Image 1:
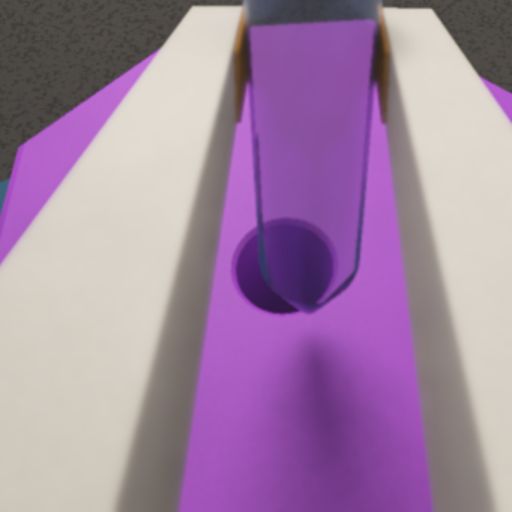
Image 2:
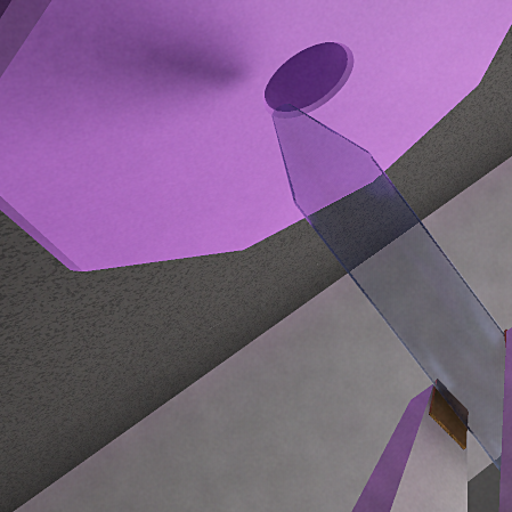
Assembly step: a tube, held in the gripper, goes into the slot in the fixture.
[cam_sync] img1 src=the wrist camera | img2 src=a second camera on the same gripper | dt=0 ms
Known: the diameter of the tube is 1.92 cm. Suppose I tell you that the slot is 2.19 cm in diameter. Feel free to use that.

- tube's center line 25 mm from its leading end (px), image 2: (355, 209)
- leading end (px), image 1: (309, 302)
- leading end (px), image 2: (282, 111)
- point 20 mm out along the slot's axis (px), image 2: (363, 153)
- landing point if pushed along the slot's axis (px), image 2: (259, 82)
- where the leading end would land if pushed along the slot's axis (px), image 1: (309, 321)
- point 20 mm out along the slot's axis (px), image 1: (283, 211)
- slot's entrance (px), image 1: (284, 264)

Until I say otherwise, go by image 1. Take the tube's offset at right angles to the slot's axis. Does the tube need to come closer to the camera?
No.
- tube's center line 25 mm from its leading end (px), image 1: (310, 232)
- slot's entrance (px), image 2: (310, 82)
